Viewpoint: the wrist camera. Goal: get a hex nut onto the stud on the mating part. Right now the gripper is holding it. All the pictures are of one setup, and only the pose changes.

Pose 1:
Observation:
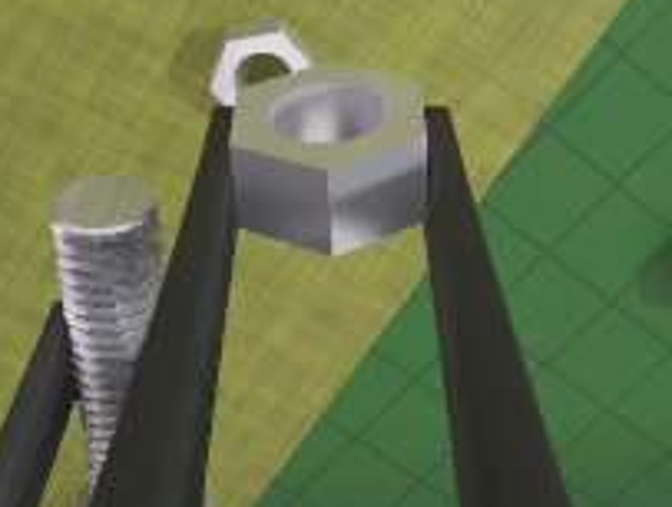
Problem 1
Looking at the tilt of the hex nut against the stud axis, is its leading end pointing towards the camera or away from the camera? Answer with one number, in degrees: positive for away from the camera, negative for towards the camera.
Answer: 2

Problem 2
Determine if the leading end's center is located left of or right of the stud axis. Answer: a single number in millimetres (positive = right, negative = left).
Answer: 32
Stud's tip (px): (103, 200)
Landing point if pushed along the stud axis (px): (332, 201)
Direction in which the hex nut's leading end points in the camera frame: [0.07, 0.86, 0.50]

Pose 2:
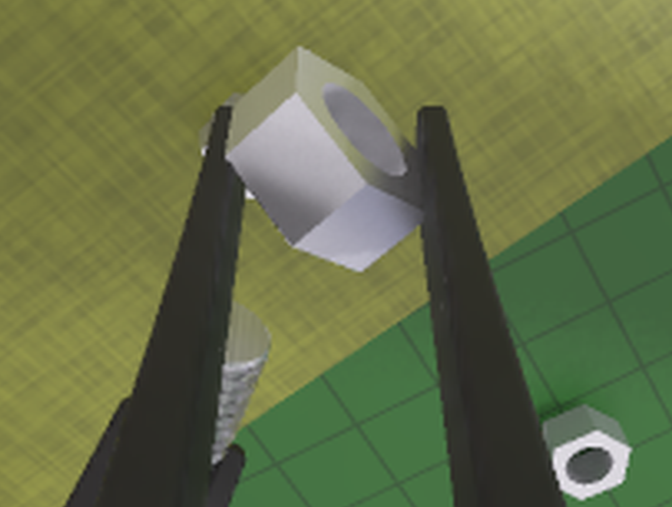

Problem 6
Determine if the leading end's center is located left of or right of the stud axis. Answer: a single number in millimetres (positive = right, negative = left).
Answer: 2
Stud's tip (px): (221, 328)
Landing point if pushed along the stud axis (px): (245, 311)
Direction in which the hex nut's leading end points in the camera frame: [-0.70, 0.62, 0.34]

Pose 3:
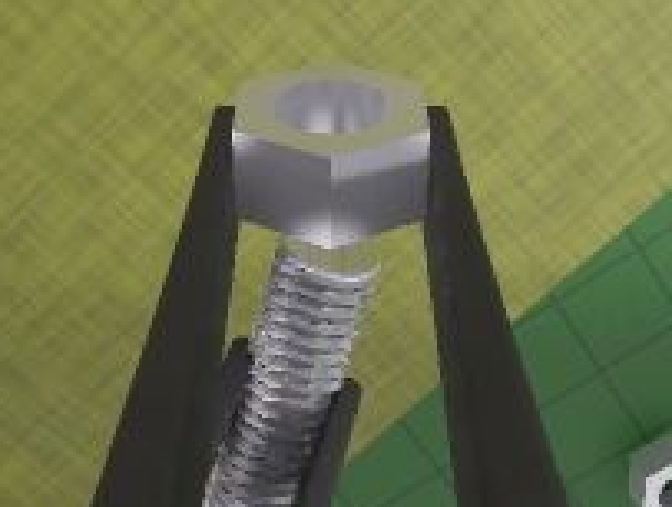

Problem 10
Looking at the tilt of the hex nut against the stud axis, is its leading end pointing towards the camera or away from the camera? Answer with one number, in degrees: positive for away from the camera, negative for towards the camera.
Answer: 9

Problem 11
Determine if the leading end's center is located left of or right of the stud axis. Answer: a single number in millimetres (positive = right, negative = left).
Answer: -2
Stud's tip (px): (330, 248)
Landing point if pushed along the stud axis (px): (313, 252)
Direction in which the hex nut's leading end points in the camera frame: [0.01, 0.89, 0.46]

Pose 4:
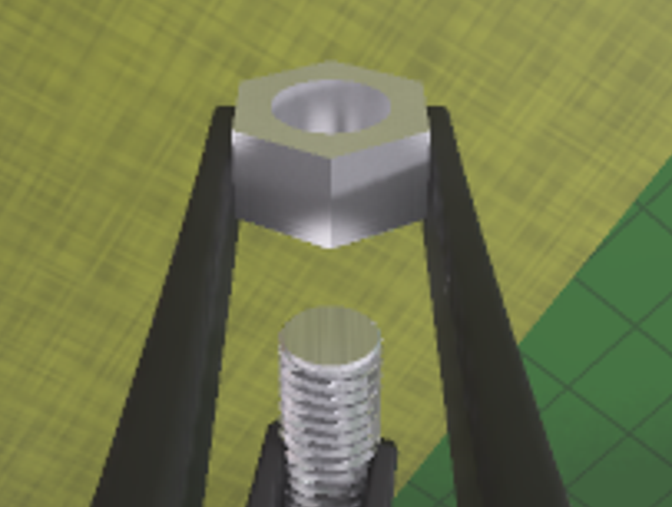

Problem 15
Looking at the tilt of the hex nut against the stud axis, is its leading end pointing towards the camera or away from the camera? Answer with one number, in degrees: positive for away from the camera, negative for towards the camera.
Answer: 0

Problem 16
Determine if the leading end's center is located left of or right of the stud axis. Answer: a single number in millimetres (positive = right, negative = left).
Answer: 0
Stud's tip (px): (330, 334)
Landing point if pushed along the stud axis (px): (330, 334)
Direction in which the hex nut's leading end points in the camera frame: [0.01, 0.89, 0.46]

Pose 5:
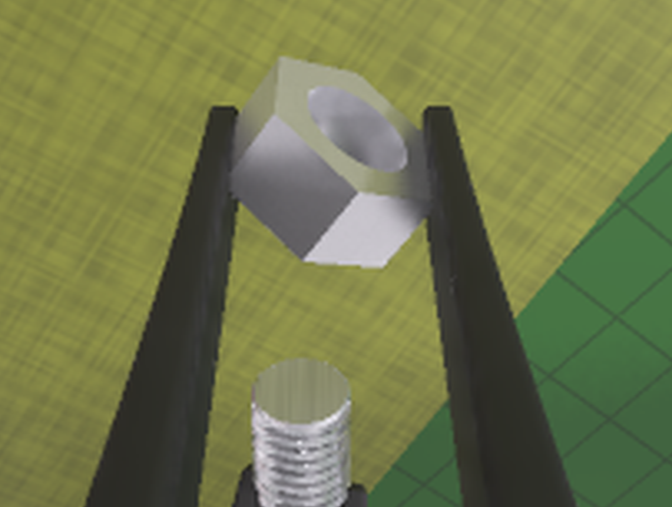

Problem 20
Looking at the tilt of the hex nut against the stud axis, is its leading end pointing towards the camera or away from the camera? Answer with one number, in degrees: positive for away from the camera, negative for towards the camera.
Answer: 4

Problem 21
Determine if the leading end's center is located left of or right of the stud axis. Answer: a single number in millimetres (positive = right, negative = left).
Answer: 1
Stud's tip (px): (300, 390)
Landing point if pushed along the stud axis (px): (306, 381)
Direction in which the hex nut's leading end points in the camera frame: [-0.53, 0.70, 0.47]

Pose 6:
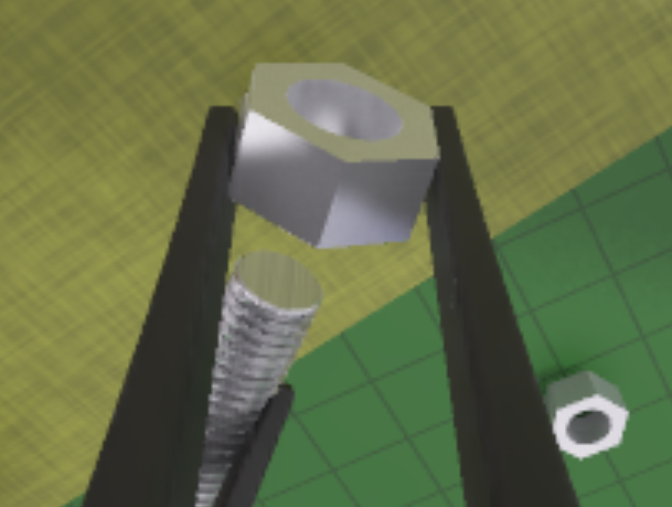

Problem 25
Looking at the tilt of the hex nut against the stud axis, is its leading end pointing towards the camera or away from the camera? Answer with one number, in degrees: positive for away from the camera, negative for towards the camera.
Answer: -1

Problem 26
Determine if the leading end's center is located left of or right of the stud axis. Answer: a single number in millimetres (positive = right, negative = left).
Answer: 0
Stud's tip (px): (280, 279)
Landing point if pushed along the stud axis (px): (250, 336)
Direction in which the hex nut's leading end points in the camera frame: [-0.26, 0.85, 0.45]

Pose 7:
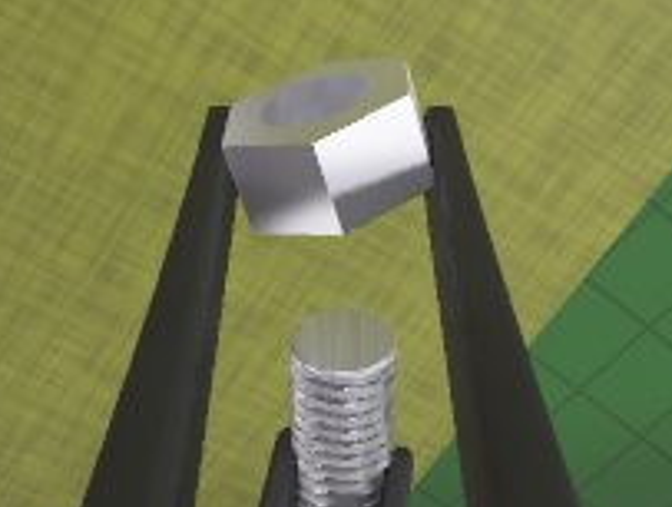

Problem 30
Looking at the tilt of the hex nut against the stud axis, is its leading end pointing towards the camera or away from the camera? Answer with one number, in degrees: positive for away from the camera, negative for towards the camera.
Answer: -5

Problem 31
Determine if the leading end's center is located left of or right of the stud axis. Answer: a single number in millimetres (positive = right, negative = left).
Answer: 0
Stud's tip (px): (344, 338)
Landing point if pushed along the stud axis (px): (343, 312)
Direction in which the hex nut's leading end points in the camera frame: [0.30, 0.88, 0.36]

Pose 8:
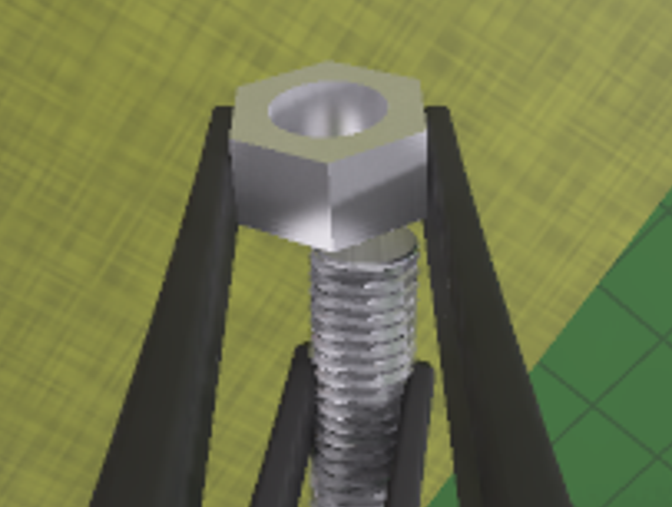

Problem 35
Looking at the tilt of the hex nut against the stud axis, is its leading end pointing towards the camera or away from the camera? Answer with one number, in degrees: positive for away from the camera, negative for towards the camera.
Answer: 6

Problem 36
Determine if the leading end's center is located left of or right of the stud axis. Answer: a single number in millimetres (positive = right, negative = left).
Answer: -4
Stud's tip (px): (364, 238)
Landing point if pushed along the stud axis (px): (332, 232)
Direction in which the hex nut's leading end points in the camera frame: [0.06, 0.88, 0.47]
